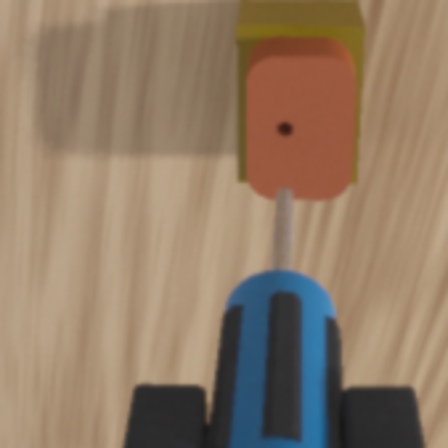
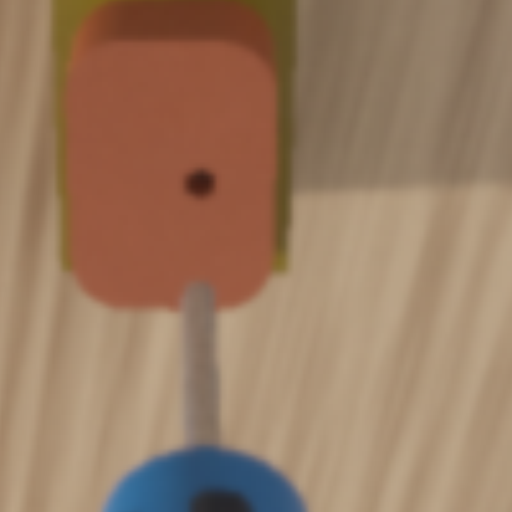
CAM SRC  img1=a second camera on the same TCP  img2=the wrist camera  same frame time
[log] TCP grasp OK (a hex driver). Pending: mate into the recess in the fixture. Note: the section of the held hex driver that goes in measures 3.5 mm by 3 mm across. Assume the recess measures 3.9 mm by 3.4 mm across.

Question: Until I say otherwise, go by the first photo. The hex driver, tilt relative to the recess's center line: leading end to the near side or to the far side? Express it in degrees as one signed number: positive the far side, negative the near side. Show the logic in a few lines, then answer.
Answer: If it were straight, the hex driver would be seen about 28° from end-on
It's seen about 29° from end-on
Its back end leans 29 - 28 = 1° to the far side, so its leading end points to the near side
Final answer: -1
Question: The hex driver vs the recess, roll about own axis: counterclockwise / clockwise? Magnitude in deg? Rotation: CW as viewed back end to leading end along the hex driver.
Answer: Hard to tell from this view: somewhere between 24° clockwise and 19° counterclockwise. I'd look again from closer, or from another side.
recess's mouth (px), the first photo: (284, 129)
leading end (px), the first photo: (284, 194)
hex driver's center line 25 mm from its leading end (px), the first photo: (281, 264)
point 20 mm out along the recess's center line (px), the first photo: (285, 170)
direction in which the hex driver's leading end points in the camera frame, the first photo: [0.01, -0.50, 0.87]
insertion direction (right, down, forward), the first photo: [-0.02, -0.49, 0.87]
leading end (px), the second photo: (198, 293)
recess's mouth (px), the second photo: (201, 184)
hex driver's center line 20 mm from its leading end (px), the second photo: (201, 402)
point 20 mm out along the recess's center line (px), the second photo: (199, 270)
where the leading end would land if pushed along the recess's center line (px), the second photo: (202, 172)
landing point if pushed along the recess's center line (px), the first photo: (284, 135)
